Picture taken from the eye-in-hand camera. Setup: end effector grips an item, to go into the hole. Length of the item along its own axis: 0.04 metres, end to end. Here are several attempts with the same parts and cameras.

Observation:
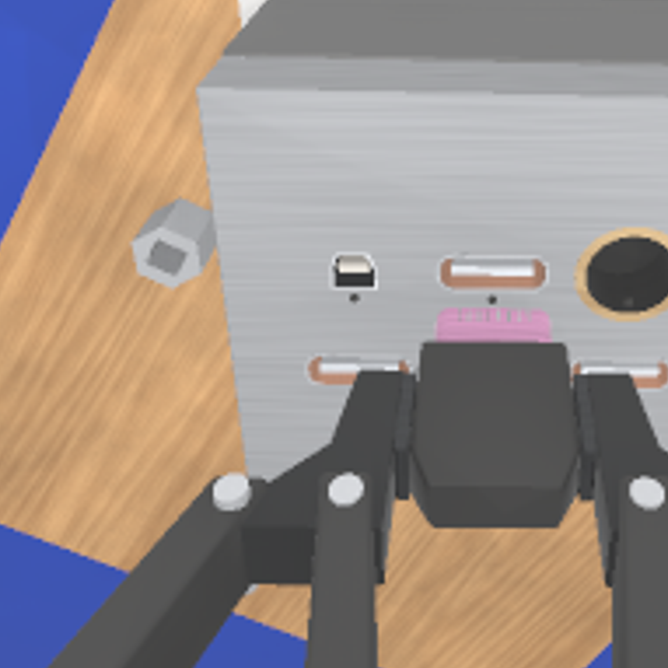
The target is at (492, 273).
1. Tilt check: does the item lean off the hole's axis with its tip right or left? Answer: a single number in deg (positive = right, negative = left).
0
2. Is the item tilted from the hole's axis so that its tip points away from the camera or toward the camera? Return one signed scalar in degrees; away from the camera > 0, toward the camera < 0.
0
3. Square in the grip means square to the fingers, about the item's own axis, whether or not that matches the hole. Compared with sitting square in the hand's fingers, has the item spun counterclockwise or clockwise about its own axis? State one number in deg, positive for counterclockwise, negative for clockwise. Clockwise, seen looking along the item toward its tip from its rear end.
0
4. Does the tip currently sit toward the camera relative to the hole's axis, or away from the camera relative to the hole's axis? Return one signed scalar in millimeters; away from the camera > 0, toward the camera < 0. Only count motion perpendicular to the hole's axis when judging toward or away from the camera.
0.0

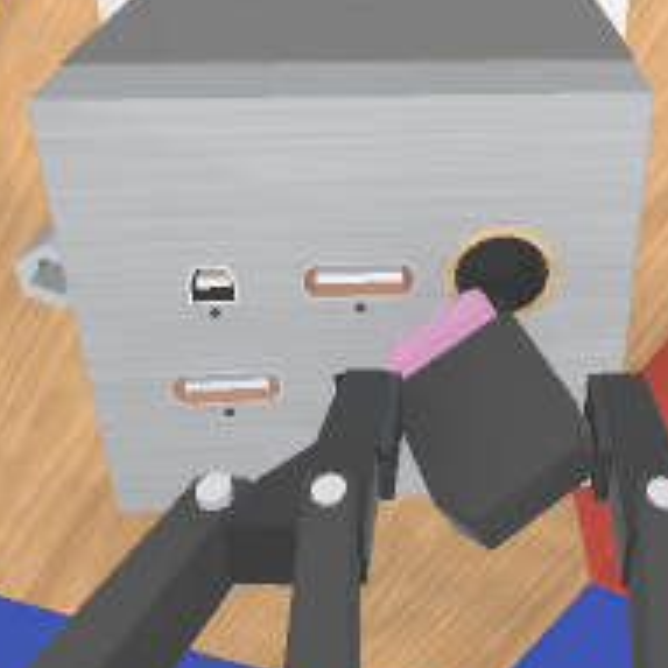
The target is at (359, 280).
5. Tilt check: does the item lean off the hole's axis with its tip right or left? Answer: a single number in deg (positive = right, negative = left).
-20
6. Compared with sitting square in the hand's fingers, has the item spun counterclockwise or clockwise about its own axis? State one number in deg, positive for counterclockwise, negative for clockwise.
+25

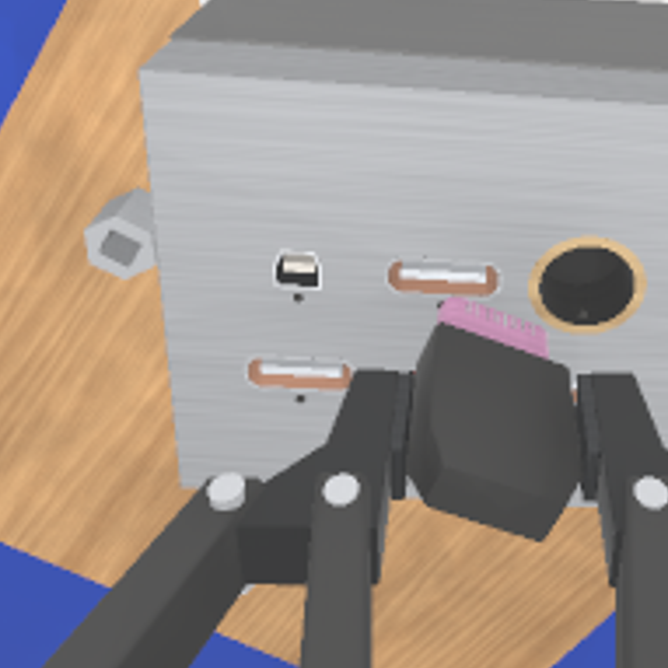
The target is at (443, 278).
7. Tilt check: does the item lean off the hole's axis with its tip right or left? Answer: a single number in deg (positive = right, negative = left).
0
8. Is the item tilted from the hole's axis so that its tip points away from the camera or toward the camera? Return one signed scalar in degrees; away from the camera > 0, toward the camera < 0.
+1
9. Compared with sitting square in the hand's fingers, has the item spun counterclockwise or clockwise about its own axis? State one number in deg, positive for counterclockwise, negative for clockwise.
-23
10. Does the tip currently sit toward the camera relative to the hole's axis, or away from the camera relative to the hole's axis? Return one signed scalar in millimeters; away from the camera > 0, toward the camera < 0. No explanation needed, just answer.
+3.0

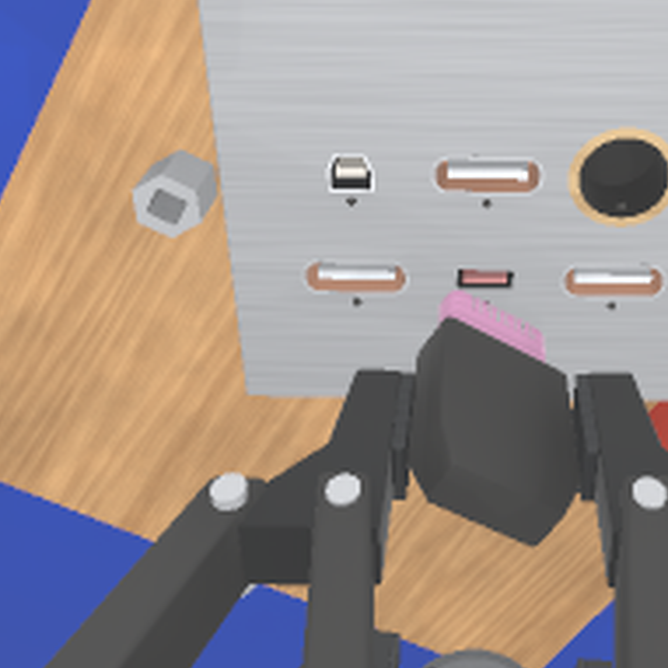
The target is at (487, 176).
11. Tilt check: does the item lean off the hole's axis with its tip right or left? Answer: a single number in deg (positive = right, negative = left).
-1
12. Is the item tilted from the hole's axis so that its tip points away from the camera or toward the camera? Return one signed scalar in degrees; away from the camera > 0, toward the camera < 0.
0
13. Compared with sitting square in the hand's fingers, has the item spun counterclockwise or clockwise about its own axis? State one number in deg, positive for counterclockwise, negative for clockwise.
-31
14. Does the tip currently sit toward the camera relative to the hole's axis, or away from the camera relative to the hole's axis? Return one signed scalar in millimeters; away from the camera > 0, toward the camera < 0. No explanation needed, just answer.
+17.2
